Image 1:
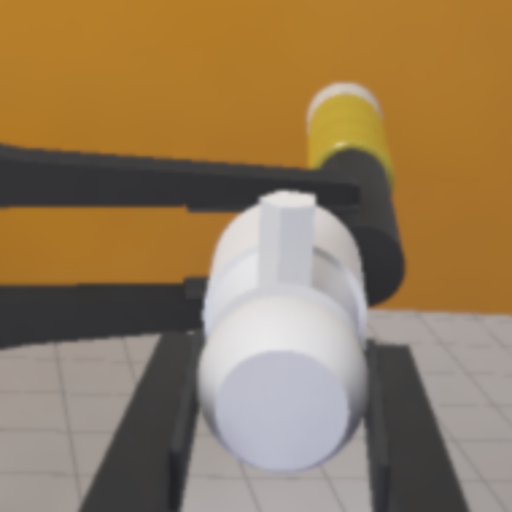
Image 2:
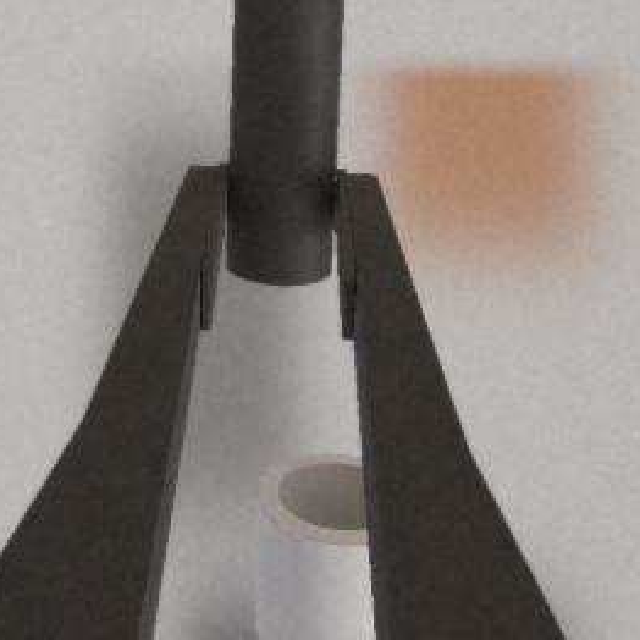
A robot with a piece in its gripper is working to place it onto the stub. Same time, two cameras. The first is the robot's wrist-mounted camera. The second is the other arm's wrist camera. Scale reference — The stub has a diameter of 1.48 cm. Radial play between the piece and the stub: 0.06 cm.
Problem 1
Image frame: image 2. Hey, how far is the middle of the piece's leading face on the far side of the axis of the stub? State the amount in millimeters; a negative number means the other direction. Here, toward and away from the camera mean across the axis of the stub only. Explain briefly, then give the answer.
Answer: Image 2: leading end at (339, 494), stub at (278, 266)
Image 1: leading end at (286, 269), stub at (361, 267)
Let g be the gap along the axis, d the offset away from image 2's camera, and s the offset to the right in image 2
s ≈ 9.4 mm
In image 2 it looks 28.9 mm out along the axis: 0.94 g - 0.34 d + 0.01 s = 28.9
In image 1 it looks -10.9 mm across the axis (right is positive): 0.99 d + 0.13 s = -10.9
Solving: g = 26.2 mm, d = -12.2 mm
=> -12.2
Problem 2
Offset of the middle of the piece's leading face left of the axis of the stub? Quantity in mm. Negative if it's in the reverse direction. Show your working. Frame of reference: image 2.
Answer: Leading end at (339, 494), stub at (278, 266)
Gap along the axis ≈ 26.2 mm
Pushed straight on, it lands at (348, 305)
Its miss has a component of 71.5 px right
Scale that way ≈ 7.59 px/mm
Offset = 71.5 / 7.59 = 9.4 mm
=> -9.4
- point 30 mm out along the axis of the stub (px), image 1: (370, 341)
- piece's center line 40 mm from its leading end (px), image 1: (282, 385)
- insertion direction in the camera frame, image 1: [0.10, -0.30, 0.95]
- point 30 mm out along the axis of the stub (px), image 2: (270, 466)
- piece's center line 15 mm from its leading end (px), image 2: (336, 598)
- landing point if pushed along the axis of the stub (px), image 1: (289, 213)
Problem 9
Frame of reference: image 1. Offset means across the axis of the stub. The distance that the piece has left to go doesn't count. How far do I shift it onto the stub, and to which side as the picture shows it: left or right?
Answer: 11.7 mm to the right
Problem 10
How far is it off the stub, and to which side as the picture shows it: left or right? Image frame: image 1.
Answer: 11.7 mm to the left
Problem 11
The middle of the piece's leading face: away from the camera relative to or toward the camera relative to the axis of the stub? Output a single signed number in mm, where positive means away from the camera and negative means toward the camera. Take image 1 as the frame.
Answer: -10.1
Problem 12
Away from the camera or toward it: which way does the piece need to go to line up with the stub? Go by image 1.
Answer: away
